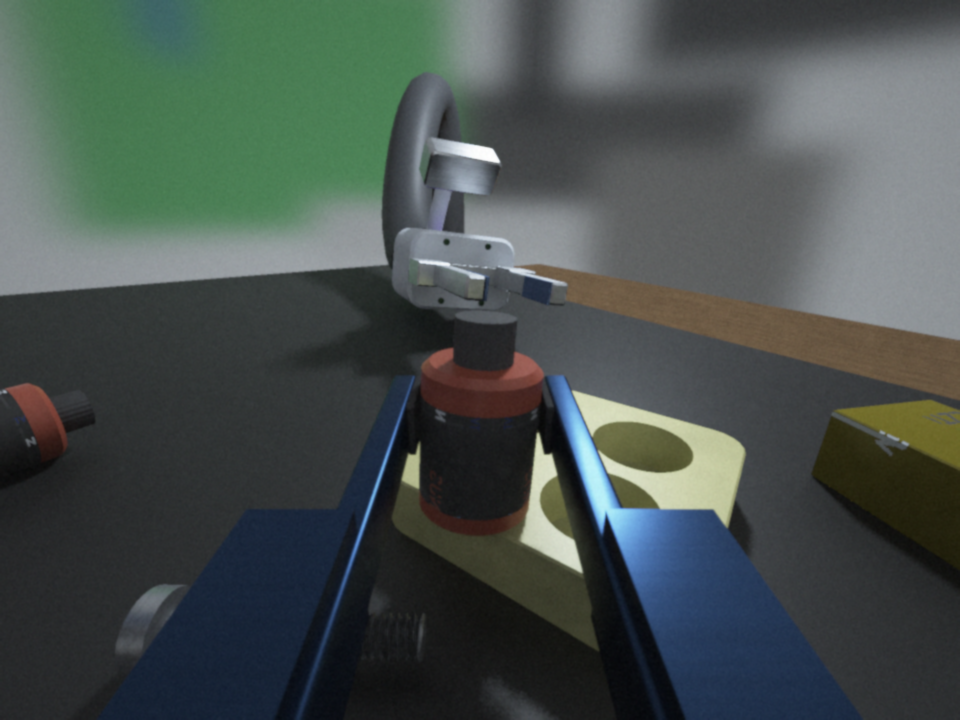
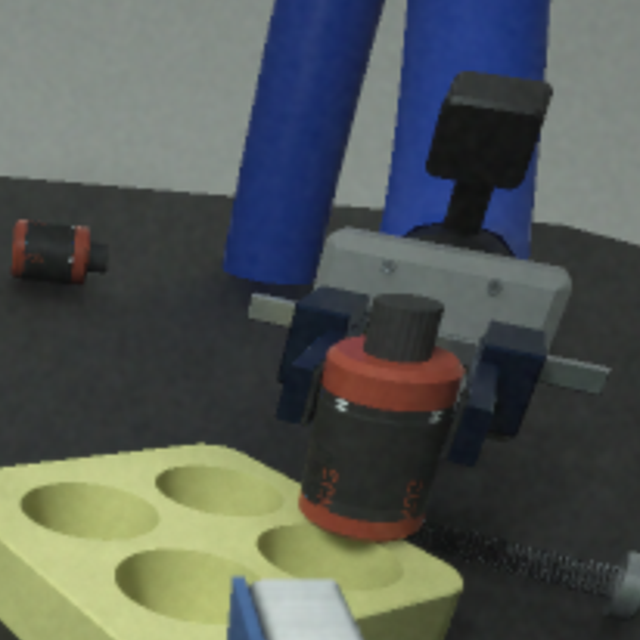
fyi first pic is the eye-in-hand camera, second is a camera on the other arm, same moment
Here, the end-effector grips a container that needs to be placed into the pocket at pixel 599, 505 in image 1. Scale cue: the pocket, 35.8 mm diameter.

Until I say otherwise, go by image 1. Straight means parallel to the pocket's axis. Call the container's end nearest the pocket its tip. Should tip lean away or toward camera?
away

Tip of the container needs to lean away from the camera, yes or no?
Yes

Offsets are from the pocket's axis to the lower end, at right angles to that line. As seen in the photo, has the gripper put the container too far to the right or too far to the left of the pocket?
It has put it too far to the left.

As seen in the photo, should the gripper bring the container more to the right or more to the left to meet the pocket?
It should bring it more to the right.

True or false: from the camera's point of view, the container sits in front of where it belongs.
True

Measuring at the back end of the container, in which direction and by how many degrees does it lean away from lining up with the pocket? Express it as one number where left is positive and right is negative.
-2°

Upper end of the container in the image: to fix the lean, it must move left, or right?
left

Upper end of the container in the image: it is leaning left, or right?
right
